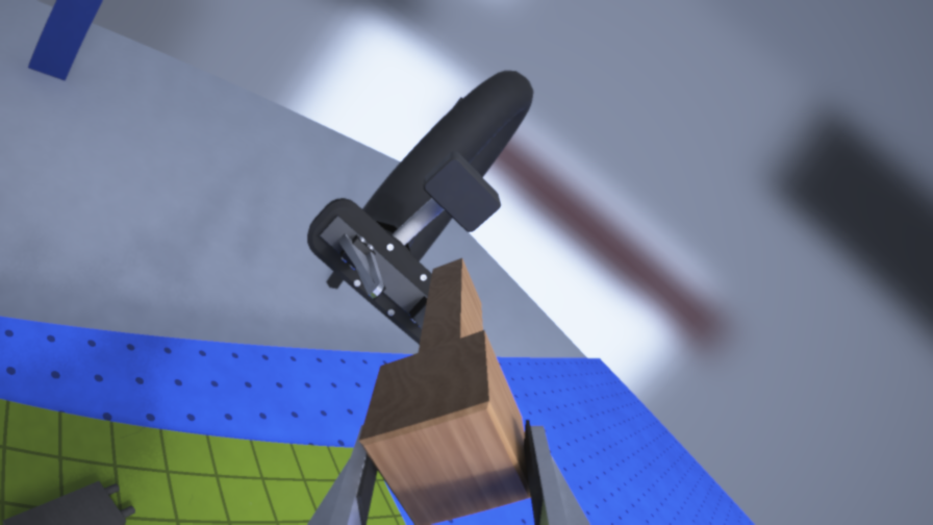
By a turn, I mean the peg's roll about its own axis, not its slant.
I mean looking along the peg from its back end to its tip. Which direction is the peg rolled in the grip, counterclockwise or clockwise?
counterclockwise
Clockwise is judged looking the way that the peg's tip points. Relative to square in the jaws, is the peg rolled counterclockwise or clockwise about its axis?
counterclockwise
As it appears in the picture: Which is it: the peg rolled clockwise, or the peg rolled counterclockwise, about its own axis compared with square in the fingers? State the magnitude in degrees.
counterclockwise, 22 degrees
